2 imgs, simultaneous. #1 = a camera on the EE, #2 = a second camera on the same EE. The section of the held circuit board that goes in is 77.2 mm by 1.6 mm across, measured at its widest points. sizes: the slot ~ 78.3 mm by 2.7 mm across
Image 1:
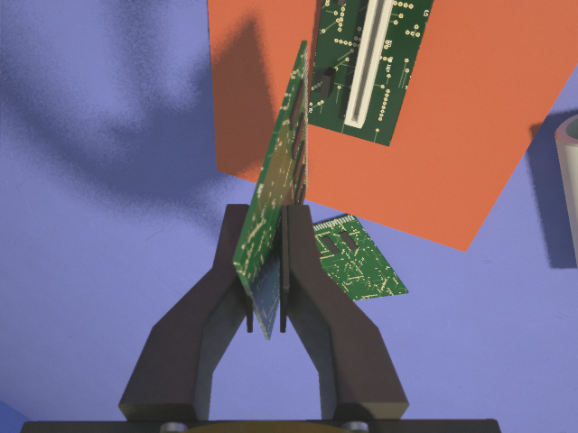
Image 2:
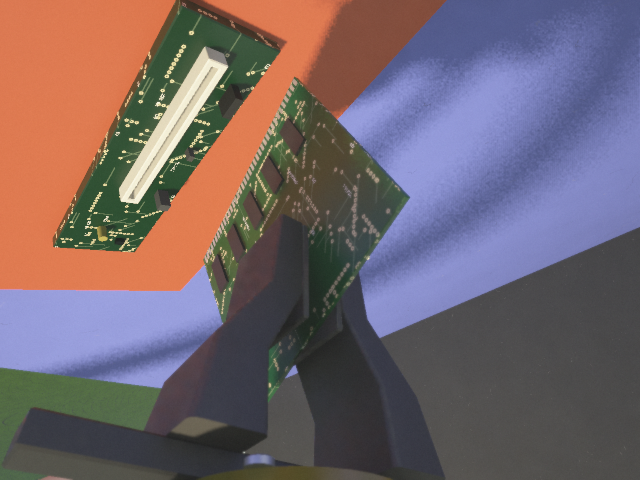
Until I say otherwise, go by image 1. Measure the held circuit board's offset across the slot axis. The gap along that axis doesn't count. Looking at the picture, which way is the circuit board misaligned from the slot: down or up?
Down
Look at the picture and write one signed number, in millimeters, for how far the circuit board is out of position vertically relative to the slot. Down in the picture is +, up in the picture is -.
+24 mm
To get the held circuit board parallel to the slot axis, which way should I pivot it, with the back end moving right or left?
left
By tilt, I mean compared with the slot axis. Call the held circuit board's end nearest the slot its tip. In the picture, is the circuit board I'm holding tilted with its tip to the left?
Yes
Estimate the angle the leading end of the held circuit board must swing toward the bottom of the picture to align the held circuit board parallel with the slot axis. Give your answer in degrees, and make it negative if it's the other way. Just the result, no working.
18
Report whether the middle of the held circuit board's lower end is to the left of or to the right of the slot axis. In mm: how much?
left, 13 mm
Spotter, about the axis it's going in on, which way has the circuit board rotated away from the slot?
Counterclockwise
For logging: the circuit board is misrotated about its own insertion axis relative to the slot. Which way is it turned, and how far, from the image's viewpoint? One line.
counterclockwise 2 degrees
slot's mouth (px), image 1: (372, 33)
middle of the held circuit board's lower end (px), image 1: (305, 127)
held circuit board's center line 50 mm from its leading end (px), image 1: (272, 250)
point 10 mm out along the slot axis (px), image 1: (366, 42)
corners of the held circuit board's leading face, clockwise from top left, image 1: (302, 44), (307, 44), (308, 182), (304, 182)
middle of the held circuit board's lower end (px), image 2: (246, 177)
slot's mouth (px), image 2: (168, 142)
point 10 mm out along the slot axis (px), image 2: (173, 160)
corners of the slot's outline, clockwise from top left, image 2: (211, 68), (218, 71), (135, 199), (129, 198)
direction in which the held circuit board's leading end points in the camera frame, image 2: [-0.37, -0.60, 0.71]
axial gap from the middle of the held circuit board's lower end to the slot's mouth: 36 mm
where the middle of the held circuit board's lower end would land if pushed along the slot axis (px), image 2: (222, 106)
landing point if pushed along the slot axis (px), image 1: (334, 85)
